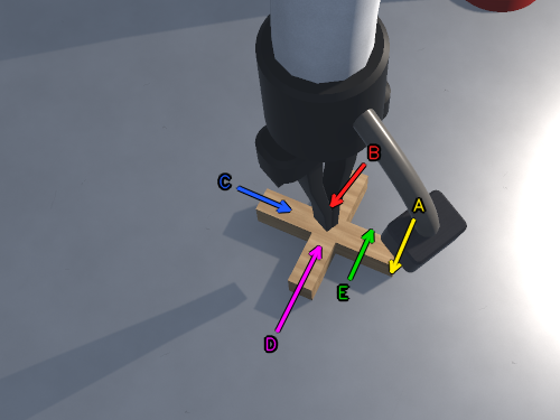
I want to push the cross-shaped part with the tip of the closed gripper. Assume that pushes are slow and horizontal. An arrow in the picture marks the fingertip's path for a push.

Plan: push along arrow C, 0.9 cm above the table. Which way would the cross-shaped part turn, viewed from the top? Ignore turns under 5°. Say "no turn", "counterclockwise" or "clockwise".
no turn
